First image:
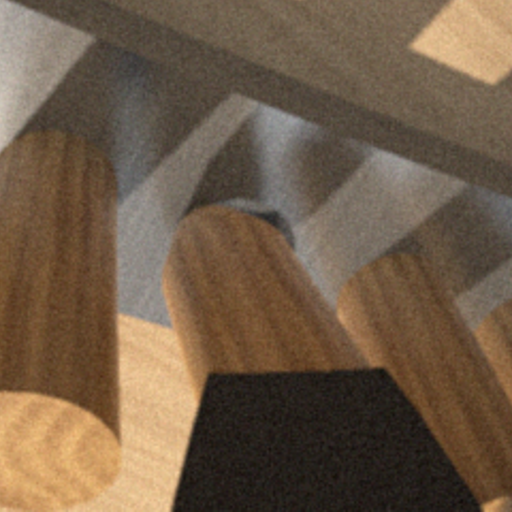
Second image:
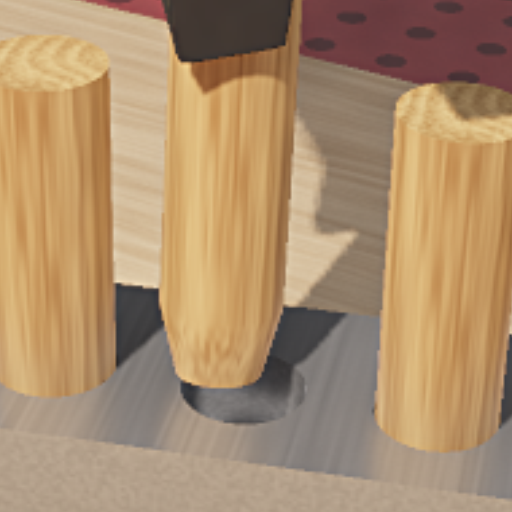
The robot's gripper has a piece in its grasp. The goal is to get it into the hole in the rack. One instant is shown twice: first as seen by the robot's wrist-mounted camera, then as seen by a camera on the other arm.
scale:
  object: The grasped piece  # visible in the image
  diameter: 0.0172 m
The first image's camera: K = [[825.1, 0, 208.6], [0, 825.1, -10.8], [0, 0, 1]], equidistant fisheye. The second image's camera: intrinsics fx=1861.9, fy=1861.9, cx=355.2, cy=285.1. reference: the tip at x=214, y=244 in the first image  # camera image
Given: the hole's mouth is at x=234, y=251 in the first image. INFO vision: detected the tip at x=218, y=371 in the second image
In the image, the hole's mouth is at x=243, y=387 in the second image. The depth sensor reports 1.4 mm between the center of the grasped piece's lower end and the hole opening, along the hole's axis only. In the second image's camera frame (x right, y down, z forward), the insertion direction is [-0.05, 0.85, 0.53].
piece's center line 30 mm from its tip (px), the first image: x=266, y=355
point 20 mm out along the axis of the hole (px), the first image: x=255, y=345
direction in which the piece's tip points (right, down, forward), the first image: [-0.18, -0.11, 0.98]
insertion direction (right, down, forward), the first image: [-0.10, -0.31, 0.95]
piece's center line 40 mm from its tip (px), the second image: x=232, y=93
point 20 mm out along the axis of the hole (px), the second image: x=246, y=264
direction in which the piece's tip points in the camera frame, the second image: [-0.07, 0.94, 0.33]
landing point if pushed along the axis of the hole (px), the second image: x=218, y=379
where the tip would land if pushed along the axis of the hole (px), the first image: x=213, y=238
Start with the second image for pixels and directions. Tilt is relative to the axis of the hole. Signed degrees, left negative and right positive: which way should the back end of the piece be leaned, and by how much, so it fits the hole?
-2°
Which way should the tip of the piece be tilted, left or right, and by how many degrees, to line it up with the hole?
Right, 2 degrees
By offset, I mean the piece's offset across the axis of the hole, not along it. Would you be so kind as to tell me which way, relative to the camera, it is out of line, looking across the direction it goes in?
Away from the camera
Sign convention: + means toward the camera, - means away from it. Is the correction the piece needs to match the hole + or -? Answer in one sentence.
The correction is +.
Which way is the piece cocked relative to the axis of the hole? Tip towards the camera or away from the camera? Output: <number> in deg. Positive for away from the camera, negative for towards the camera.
-12
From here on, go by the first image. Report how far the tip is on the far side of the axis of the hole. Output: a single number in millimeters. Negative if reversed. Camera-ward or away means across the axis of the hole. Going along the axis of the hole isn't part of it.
-3.0
